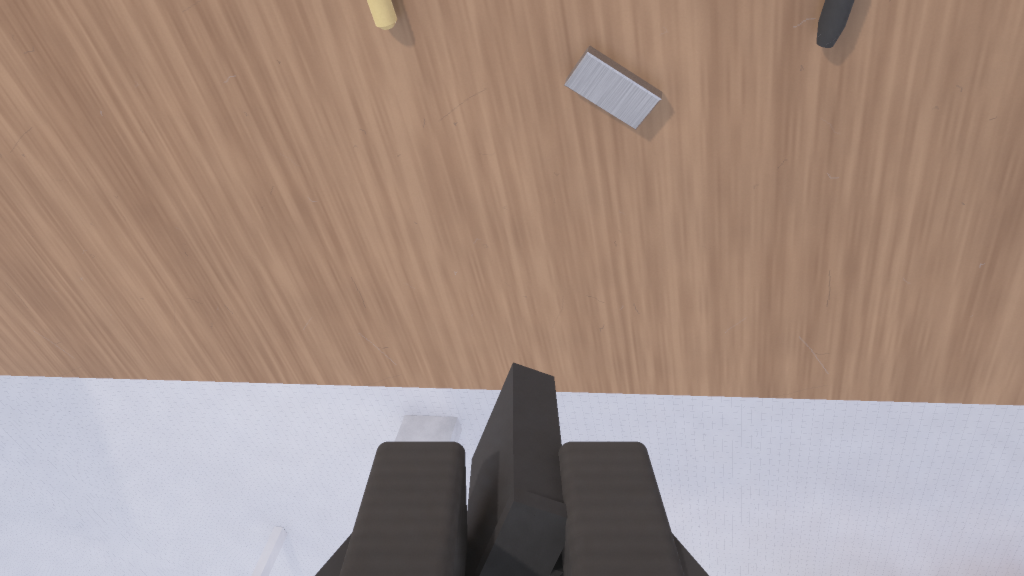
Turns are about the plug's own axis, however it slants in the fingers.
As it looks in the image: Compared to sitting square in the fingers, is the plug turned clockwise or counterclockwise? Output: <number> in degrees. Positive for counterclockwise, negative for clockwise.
-21
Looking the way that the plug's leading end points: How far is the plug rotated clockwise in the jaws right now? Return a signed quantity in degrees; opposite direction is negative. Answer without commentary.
21
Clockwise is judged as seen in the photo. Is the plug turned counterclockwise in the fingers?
No
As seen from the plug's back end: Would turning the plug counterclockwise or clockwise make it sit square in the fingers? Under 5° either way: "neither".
Counterclockwise
